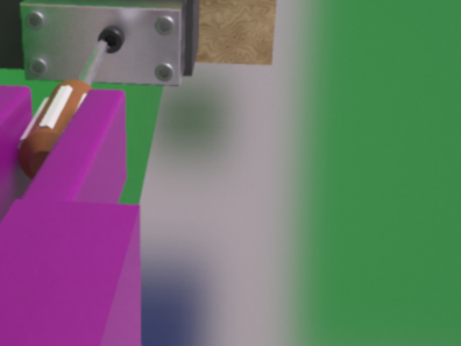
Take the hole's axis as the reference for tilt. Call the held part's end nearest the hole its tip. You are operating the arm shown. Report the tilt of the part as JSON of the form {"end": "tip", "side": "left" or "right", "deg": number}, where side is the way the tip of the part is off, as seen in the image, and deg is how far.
{"end": "tip", "side": "left", "deg": 3}

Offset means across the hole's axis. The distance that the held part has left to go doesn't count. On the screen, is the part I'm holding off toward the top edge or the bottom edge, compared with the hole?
top

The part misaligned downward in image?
No

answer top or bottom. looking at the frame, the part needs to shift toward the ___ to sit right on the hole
bottom
